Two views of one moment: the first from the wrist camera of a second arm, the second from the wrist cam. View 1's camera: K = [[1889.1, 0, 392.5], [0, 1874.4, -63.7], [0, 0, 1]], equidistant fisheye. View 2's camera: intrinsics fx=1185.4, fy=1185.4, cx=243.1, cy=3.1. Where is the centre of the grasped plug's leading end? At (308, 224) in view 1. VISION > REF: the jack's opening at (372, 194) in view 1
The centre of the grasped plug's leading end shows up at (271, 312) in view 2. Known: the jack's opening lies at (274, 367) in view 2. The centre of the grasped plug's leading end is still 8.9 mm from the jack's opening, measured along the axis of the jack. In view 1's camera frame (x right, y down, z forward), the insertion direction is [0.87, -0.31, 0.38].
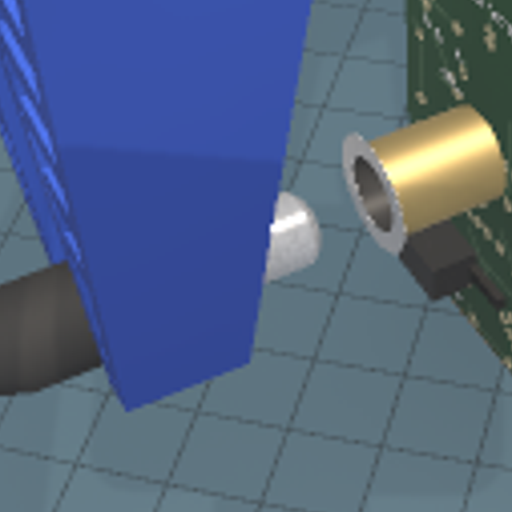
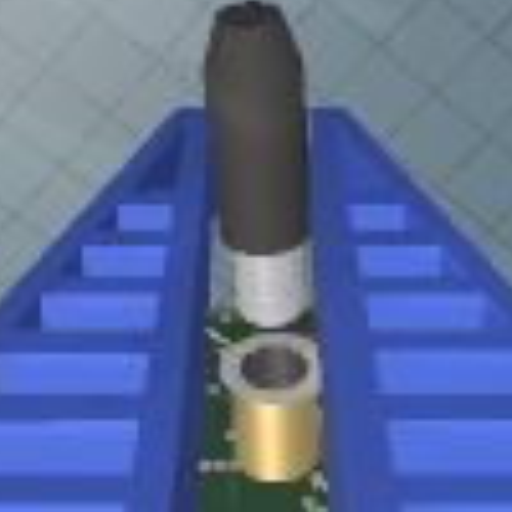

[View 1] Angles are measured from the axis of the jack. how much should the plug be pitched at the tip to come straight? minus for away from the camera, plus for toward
+3°
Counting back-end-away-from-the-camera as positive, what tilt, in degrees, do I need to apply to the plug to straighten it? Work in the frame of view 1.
3 degrees
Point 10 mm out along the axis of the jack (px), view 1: (299, 223)
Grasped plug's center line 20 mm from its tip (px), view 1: (157, 284)
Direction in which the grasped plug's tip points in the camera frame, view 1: [0.86, -0.30, 0.42]
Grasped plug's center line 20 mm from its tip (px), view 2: (262, 190)
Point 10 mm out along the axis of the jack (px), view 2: (272, 308)
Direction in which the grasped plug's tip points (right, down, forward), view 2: [0.07, 0.92, 0.39]
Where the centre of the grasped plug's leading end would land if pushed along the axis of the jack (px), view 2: (273, 364)
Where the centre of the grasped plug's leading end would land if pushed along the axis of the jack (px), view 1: (373, 198)
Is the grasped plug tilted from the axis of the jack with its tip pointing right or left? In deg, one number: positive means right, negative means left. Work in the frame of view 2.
+2
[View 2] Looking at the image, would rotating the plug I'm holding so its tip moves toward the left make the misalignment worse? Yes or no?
No
